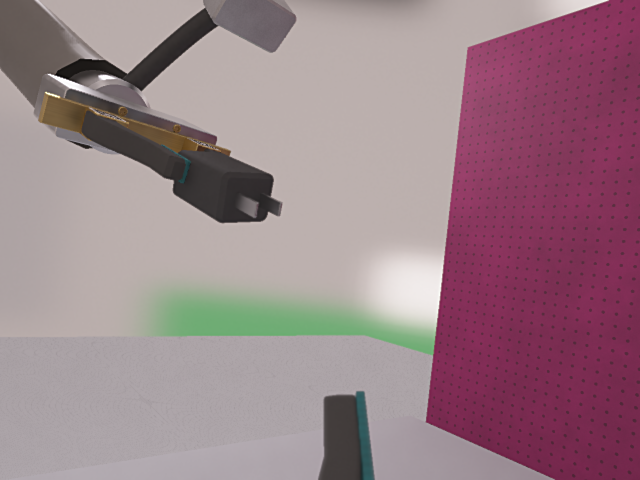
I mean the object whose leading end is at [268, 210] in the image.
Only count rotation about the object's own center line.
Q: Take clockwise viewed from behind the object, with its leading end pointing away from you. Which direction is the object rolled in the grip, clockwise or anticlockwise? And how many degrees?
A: Clockwise, 10.3°
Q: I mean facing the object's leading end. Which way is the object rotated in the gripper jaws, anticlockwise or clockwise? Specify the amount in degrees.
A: Anticlockwise, 10.3°
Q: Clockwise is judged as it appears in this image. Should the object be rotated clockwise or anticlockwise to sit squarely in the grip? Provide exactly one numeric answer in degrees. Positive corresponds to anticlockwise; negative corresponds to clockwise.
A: -10.3
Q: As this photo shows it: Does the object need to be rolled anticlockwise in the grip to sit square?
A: No
